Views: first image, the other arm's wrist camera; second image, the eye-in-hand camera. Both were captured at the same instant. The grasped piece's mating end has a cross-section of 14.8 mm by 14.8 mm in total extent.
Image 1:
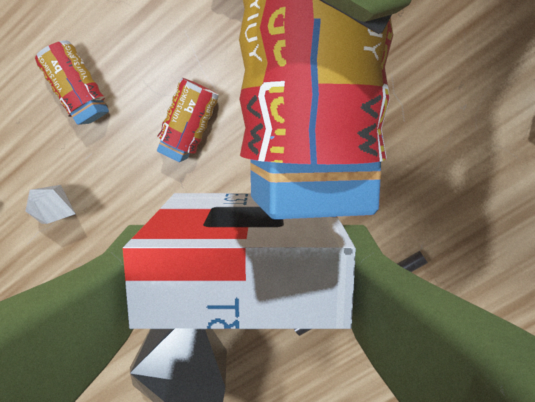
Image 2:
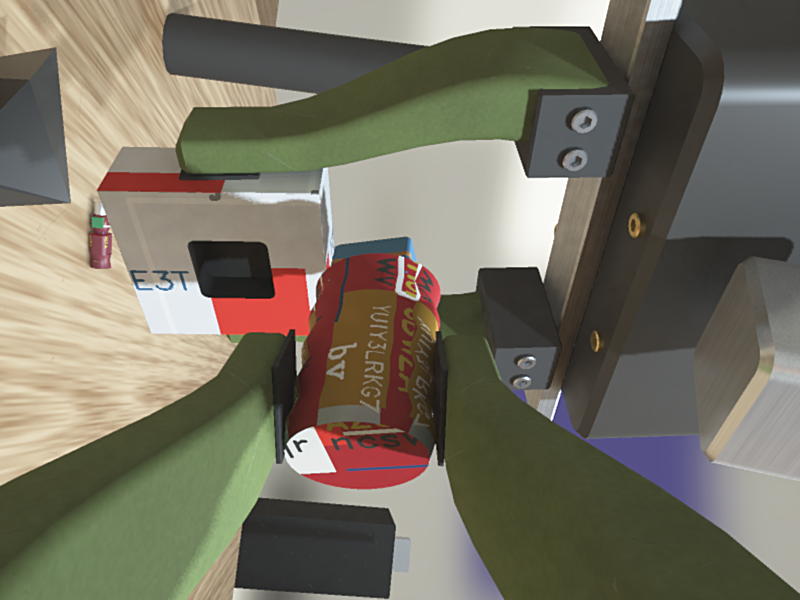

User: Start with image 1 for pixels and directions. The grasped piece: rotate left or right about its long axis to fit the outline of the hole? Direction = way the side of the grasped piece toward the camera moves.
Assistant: left
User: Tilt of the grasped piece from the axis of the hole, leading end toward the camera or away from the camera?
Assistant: toward
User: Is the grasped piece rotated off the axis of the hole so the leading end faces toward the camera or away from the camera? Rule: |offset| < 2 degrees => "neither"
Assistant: toward
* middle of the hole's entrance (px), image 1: [245, 216]
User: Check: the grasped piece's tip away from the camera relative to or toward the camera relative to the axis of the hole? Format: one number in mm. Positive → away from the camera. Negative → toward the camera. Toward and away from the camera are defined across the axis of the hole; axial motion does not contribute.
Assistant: -32.4
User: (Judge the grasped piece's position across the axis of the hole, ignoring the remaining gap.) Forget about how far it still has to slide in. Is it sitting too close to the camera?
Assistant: Yes
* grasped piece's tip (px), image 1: [309, 206]
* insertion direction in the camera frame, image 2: [0.01, -0.70, 0.71]
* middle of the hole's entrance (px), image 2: [233, 271]
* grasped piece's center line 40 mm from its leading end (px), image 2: [358, 446]
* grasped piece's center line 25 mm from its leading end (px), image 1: [313, 21]
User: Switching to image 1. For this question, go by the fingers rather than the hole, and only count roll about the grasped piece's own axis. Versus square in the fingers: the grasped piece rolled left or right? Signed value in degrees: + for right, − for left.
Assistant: 12
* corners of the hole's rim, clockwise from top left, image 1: [212, 206], [281, 206], [284, 227], [201, 227]
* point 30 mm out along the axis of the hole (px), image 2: [201, 380]
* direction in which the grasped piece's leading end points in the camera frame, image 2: [0.06, -0.70, 0.71]
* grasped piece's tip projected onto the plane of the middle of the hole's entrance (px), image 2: [382, 233]
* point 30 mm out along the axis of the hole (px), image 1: [243, 75]
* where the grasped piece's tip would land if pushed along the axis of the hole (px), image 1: [307, 275]
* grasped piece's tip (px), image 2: [380, 268]
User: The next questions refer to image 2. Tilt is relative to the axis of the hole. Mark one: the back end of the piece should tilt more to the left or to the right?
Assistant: right
